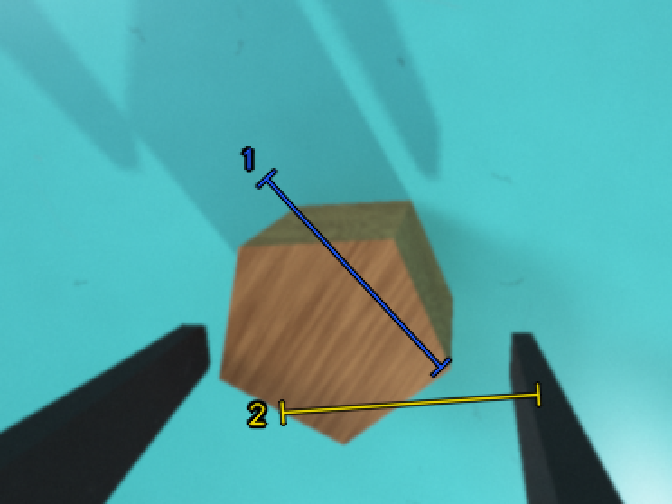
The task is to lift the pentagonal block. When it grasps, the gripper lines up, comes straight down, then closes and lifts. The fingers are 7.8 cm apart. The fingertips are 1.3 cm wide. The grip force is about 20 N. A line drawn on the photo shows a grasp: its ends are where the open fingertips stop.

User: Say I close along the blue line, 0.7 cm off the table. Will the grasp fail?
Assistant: No.
